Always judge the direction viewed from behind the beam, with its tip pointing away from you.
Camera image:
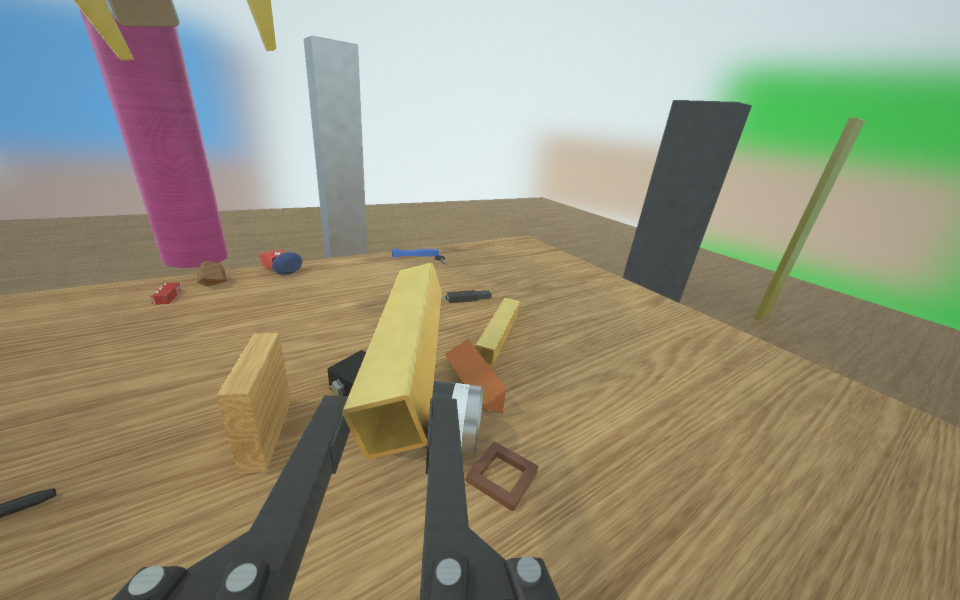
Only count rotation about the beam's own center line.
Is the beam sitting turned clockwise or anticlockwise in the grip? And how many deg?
Anticlockwise, 19 degrees
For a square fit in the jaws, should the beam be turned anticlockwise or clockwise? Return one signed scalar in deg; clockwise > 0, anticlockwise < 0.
19
